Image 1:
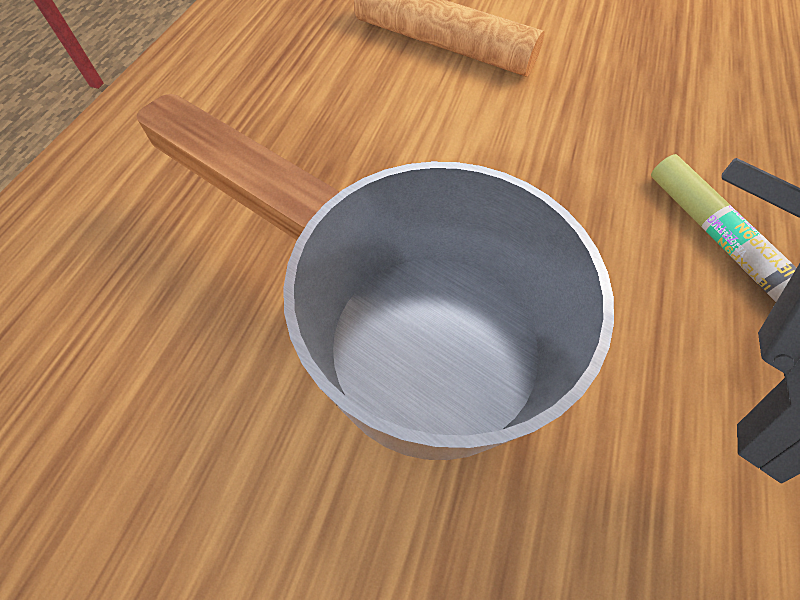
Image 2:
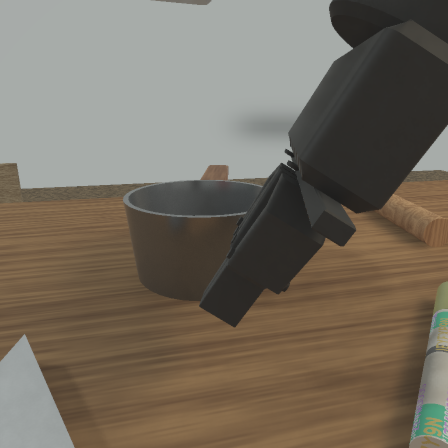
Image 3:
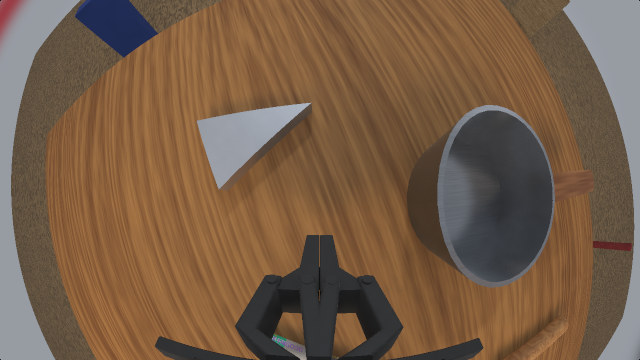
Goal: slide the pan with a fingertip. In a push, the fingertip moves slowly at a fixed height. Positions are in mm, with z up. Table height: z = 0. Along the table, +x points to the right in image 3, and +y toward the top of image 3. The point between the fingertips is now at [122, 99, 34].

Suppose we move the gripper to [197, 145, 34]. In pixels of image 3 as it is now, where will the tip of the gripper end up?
[438, 168]

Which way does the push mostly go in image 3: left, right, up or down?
right

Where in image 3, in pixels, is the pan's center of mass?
[485, 196]

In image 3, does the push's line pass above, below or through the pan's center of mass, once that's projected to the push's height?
Above it

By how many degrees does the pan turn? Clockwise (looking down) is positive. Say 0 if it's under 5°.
8

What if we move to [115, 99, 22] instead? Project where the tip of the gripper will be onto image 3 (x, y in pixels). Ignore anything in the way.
[307, 244]

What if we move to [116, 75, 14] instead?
[310, 276]

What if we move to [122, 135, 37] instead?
[319, 183]

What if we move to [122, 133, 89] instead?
[319, 176]

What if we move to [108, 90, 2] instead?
[298, 251]
